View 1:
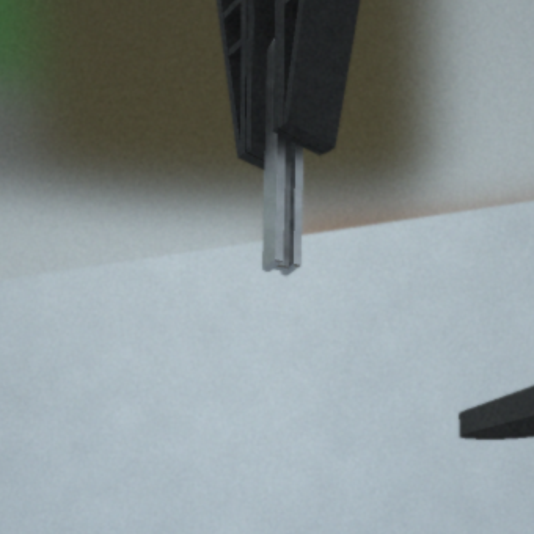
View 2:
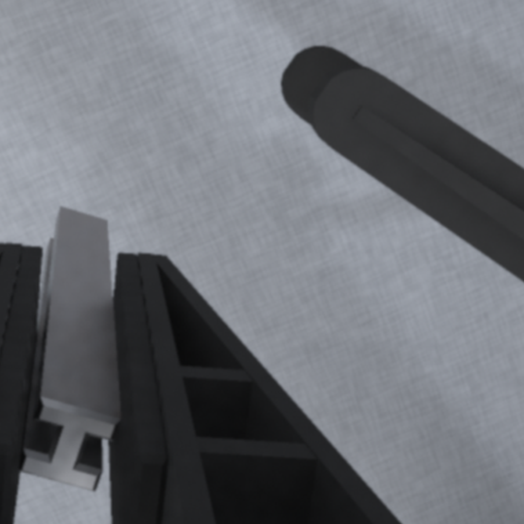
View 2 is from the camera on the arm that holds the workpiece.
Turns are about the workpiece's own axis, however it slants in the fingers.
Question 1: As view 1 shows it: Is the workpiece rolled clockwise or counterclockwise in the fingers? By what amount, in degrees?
counterclockwise, 13°
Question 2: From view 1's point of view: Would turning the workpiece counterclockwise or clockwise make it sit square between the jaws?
clockwise
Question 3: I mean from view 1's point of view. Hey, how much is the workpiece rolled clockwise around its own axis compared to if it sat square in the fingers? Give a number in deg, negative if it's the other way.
-13
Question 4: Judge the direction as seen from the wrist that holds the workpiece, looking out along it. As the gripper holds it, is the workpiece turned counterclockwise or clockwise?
clockwise
